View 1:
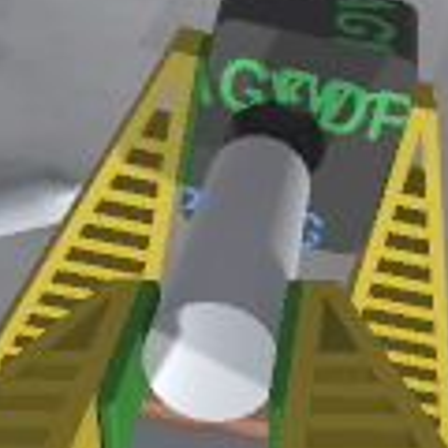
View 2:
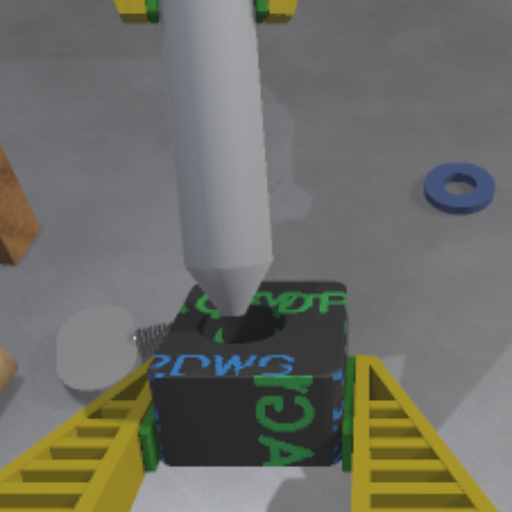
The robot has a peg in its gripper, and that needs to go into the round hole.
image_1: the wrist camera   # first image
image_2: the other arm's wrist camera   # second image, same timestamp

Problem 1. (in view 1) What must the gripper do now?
Swing the peg's rear end 14° away from the camera, pivoting on its tip. Move the peg 0.12 cm right and 0.18 cm toward the camera. Then guide it straight in.
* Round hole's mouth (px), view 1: (275, 144)
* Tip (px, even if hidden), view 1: (264, 161)
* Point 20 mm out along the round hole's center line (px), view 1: (263, 220)
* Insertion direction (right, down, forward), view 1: [0.04, -0.64, 0.76]
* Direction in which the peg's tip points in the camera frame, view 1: [0.03, -0.43, 0.90]
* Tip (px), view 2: (233, 314)
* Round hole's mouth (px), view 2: (242, 323)
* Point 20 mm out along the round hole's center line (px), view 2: (233, 220)
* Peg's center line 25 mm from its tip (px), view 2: (221, 175)
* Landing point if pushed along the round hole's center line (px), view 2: (234, 327)
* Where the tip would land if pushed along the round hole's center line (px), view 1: (266, 152)
